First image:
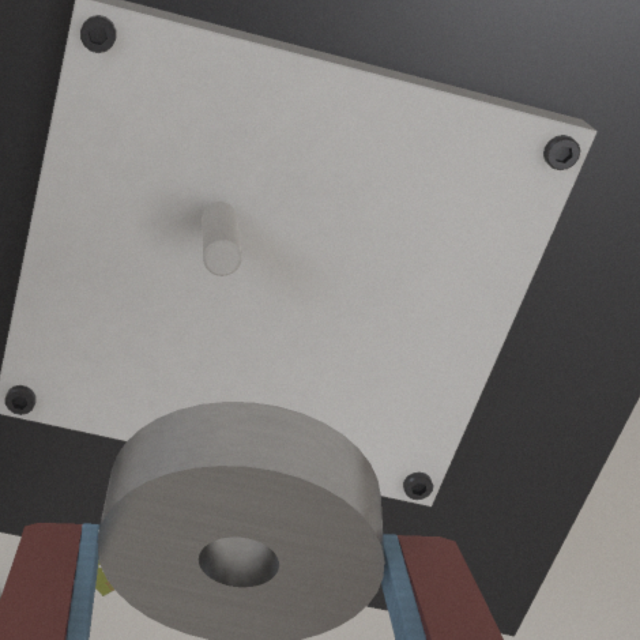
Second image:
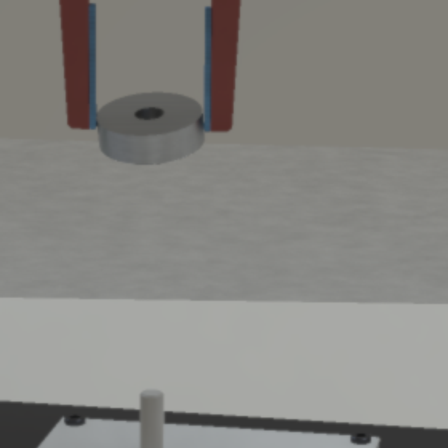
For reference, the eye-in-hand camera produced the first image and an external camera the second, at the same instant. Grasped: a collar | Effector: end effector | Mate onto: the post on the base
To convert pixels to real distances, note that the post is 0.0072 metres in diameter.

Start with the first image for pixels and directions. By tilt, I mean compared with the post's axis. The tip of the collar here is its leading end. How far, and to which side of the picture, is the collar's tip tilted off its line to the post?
7° to the right
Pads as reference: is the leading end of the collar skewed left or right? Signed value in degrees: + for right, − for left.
5
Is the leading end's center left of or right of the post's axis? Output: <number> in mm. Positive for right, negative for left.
0.4
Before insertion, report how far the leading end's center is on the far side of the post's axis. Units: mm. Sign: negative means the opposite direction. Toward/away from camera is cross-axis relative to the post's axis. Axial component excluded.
-3.3
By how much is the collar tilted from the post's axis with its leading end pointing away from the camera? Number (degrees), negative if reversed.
-13
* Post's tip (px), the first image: [222, 259]
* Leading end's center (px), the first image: [243, 496]
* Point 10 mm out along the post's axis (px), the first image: [224, 282]
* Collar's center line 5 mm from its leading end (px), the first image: [241, 530]
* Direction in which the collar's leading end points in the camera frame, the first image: [0.11, -0.64, 0.76]
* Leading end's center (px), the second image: [152, 142]
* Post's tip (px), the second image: [151, 392]
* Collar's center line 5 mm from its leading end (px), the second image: [150, 127]
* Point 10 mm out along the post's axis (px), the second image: [151, 361]
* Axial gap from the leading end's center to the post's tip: 77.1 mm
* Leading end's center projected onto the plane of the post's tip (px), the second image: [151, 389]
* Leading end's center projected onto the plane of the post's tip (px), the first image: [223, 242]
